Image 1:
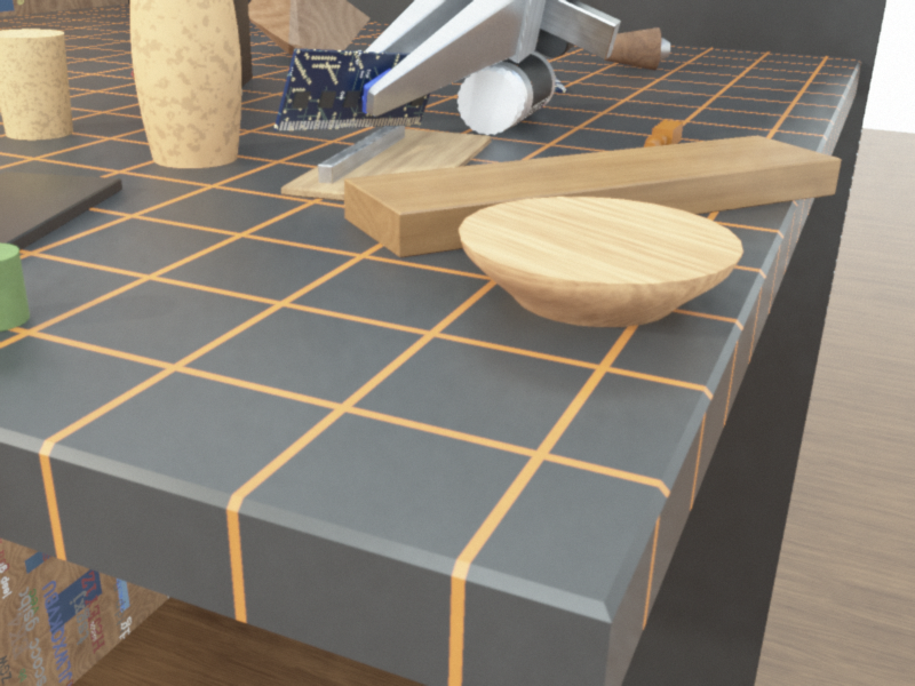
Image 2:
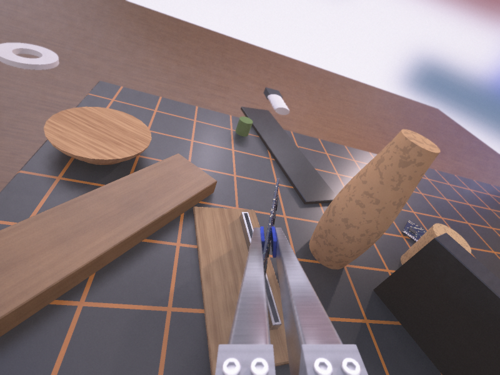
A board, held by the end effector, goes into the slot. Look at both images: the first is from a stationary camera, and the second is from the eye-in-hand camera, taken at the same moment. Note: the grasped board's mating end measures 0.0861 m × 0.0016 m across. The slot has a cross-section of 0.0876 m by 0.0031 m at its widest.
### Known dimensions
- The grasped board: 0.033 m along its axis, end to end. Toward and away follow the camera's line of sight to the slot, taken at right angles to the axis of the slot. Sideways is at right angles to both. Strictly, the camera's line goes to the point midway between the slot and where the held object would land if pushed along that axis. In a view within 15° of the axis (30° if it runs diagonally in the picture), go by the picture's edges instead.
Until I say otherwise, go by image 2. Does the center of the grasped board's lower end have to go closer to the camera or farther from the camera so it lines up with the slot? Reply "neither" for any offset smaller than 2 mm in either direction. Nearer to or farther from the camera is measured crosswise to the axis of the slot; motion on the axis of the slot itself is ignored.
closer

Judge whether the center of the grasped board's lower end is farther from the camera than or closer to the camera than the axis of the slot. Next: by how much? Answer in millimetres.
farther, 4.6 mm

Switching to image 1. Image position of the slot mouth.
(365, 141)

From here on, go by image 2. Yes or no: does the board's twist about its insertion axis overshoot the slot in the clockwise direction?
Yes

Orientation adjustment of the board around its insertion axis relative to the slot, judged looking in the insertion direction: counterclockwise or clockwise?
counterclockwise

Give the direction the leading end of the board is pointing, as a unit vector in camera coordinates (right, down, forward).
[0.00, 0.73, 0.68]

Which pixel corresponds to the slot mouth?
(258, 259)

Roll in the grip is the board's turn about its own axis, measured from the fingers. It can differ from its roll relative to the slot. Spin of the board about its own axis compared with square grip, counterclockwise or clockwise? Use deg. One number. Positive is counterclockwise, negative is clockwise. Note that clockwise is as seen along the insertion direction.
-11

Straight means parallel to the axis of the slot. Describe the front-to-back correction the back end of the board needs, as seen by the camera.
Leaning away from the camera

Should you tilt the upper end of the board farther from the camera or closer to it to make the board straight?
farther

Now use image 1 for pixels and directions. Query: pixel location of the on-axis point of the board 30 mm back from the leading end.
(372, 59)

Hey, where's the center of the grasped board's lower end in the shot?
(352, 127)

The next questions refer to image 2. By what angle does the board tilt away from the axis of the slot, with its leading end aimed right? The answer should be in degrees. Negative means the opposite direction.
15

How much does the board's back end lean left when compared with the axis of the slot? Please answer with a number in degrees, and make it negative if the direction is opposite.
15

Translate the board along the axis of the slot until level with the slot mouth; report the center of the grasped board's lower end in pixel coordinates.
(264, 257)

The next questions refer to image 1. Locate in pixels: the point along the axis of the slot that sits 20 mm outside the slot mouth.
(364, 93)

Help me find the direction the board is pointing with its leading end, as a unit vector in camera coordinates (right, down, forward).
[-0.33, 0.81, 0.48]

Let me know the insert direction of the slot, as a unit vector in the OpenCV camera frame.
[-0.02, 0.91, 0.41]

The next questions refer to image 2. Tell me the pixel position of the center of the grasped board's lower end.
(267, 252)

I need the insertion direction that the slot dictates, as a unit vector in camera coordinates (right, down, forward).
[-0.32, 0.73, 0.61]

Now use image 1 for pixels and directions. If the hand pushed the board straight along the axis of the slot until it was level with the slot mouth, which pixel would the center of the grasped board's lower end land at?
(352, 141)

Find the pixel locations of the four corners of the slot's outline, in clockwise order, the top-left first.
(323, 163), (394, 122), (400, 122), (330, 164)
